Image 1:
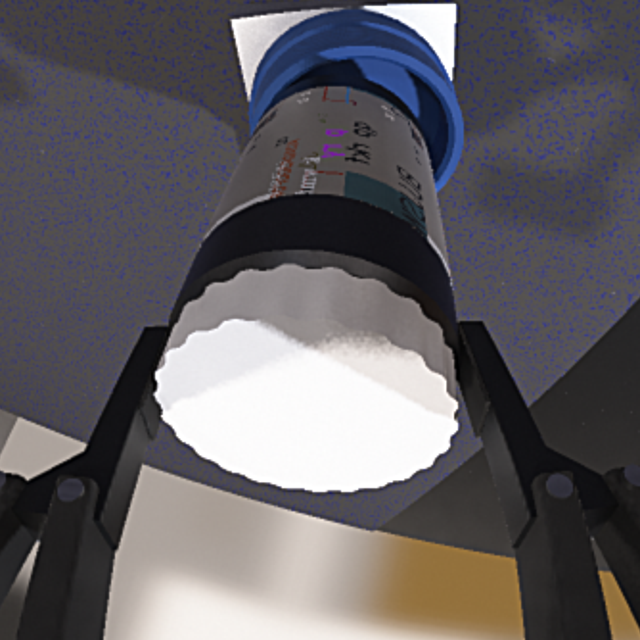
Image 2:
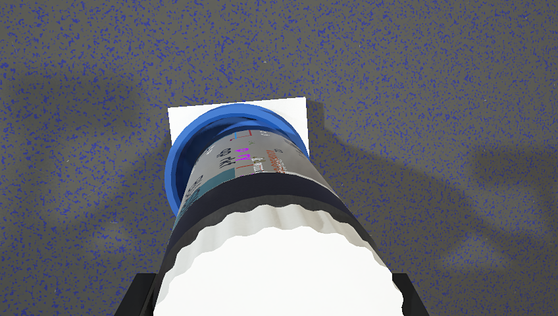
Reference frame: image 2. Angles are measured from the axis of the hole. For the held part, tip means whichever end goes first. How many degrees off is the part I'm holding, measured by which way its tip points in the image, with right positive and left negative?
-6°
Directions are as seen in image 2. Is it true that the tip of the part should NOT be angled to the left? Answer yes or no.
yes
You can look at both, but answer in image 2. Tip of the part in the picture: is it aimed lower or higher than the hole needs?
higher
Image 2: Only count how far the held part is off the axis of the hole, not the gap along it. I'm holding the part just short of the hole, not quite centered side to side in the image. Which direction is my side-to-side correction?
Leftward.
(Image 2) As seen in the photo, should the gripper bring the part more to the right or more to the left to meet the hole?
It should bring it more to the left.
